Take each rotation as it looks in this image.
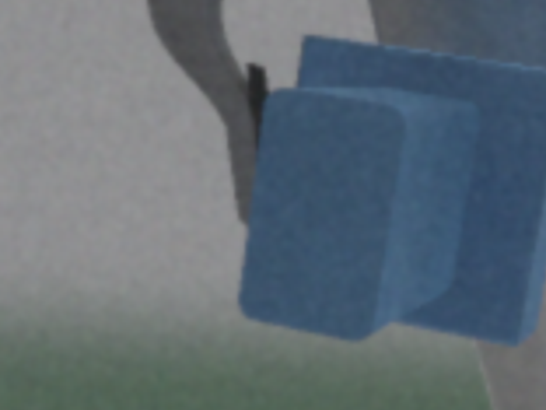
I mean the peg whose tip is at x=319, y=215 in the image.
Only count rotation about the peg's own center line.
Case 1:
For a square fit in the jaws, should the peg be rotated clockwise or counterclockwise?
counterclockwise
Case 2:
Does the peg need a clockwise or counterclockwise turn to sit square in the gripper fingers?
counterclockwise
